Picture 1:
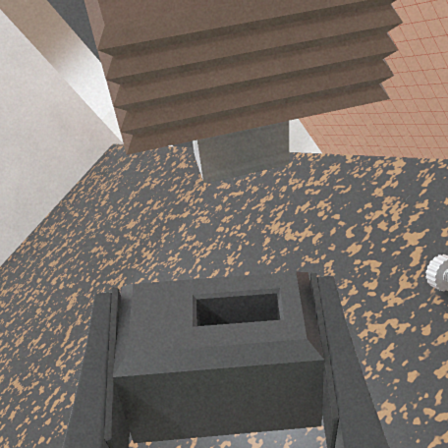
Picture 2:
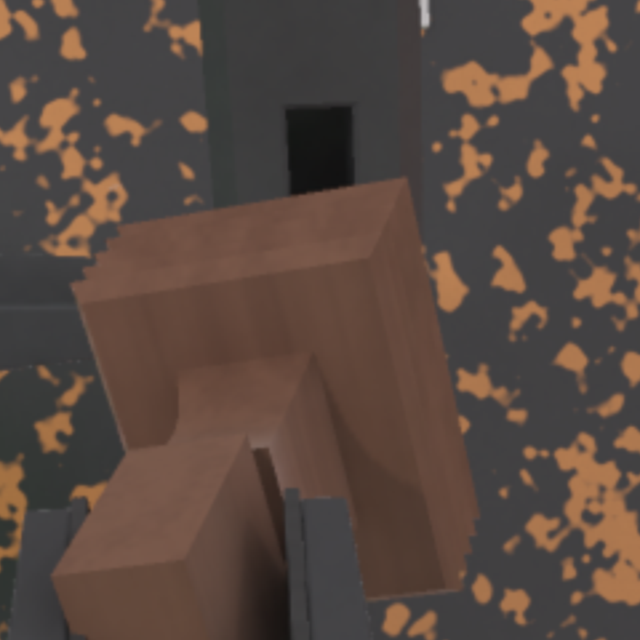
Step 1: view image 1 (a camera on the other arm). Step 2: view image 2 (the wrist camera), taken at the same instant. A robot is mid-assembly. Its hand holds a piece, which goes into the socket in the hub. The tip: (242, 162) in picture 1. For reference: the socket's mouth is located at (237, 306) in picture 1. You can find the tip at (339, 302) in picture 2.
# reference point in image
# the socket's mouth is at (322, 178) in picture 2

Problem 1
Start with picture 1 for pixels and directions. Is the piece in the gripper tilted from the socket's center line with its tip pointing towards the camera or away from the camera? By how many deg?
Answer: Away, 13°

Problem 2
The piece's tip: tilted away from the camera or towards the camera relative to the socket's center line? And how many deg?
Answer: Away, 13°

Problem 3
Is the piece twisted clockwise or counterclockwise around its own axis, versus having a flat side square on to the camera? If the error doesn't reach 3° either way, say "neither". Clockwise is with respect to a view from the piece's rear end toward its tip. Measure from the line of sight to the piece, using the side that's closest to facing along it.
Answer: Counterclockwise

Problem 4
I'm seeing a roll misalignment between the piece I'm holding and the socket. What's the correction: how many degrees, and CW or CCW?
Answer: 11° CW

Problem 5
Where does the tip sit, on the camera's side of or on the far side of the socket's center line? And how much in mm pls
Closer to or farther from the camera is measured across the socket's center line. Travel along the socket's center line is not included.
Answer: Far side, 0.1 mm
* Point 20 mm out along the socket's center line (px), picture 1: (225, 173)
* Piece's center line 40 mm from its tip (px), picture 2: (207, 584)
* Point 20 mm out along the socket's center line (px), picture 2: (336, 269)
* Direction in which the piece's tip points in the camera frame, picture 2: [0.14, -0.56, 0.82]
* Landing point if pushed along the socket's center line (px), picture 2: (323, 202)
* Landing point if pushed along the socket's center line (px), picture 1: (252, 305)
